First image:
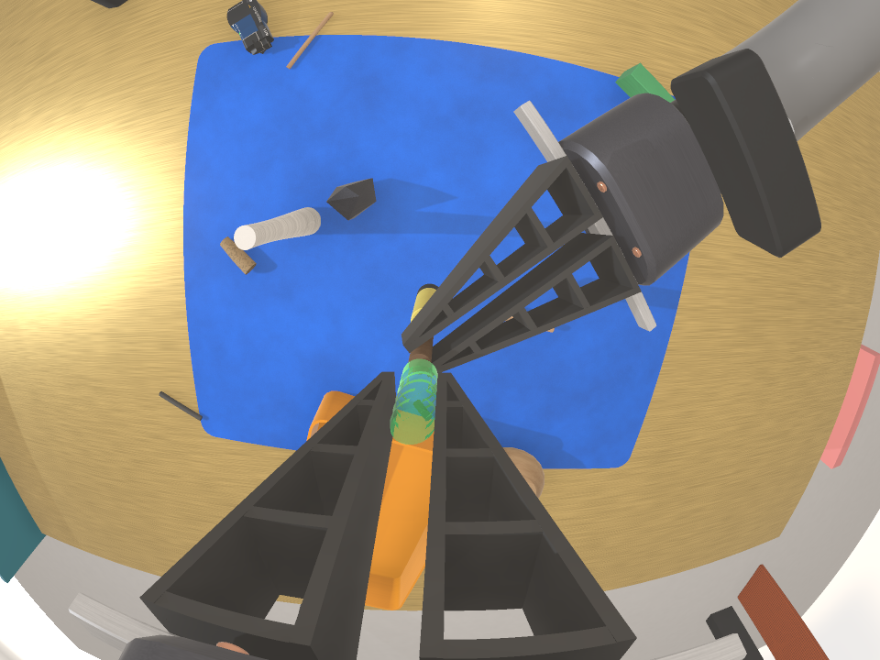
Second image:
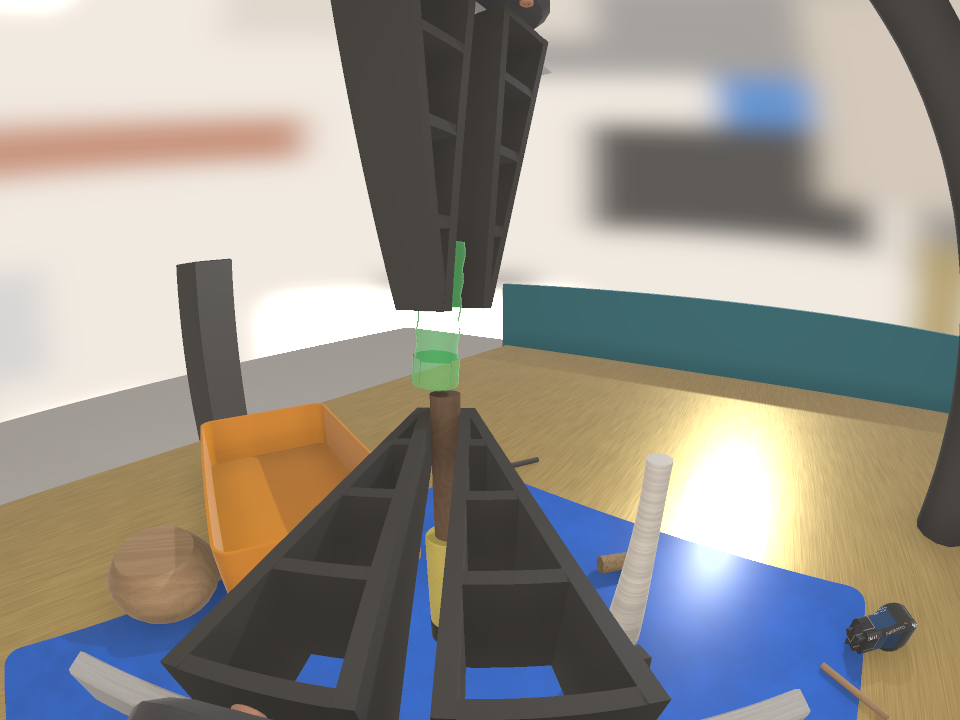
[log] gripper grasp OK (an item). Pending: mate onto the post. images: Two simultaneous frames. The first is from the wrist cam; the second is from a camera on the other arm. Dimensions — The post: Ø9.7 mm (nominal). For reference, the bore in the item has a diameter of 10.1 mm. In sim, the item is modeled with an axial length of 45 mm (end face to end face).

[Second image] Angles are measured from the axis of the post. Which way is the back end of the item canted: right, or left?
It's canted right.
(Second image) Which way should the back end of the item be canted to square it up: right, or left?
It should be canted left.
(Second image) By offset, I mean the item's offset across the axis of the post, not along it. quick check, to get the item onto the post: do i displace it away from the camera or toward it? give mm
toward the camera, 2.3 mm
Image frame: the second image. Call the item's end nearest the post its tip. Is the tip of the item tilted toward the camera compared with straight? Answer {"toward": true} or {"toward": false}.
{"toward": false}
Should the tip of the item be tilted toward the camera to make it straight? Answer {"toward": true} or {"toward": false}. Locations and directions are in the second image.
{"toward": true}
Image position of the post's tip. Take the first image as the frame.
(419, 364)
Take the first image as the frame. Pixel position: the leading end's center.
(420, 375)
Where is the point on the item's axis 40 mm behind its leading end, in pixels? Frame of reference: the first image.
(413, 419)
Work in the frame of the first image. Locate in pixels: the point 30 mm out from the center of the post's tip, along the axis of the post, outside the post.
(414, 400)
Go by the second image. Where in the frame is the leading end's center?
(434, 384)
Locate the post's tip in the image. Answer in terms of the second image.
(445, 393)
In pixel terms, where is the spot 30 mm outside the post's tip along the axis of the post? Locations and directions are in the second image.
(443, 297)
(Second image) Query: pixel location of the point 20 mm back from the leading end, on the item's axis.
(438, 322)
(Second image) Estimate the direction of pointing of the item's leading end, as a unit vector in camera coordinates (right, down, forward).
[-0.08, 0.97, 0.24]
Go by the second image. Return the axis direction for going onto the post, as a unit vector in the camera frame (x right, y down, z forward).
[0.00, 0.99, 0.17]
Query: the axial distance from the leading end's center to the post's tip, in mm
2.6 mm
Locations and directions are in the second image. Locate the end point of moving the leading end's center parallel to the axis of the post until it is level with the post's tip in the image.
(435, 392)
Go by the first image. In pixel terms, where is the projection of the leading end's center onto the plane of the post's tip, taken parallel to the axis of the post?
(420, 372)
